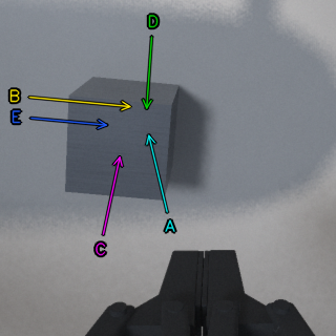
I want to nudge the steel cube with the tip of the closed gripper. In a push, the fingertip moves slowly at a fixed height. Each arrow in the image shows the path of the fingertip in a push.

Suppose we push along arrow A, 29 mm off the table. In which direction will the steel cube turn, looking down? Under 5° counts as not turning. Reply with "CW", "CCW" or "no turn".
CCW
